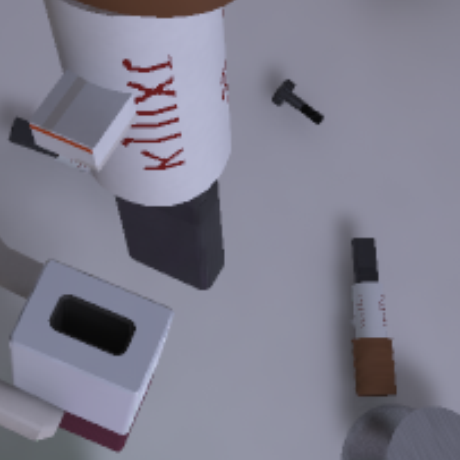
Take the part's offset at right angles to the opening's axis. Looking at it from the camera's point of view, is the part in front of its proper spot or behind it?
front
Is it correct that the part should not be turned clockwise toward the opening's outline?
Yes
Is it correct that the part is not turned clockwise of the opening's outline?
No
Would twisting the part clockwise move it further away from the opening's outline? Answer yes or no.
Yes
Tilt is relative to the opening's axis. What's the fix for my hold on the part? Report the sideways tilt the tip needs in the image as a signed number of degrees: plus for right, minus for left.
-13°
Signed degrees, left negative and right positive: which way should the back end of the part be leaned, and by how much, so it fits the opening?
+13°
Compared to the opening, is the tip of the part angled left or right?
Right.
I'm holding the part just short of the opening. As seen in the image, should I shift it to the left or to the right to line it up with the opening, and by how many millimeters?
To the left, 7.8 mm
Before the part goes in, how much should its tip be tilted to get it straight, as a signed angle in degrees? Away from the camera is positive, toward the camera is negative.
+4°
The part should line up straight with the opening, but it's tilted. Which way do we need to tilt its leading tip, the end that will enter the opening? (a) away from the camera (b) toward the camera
a
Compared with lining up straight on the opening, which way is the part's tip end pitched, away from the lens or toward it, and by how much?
Toward the lens, 4°
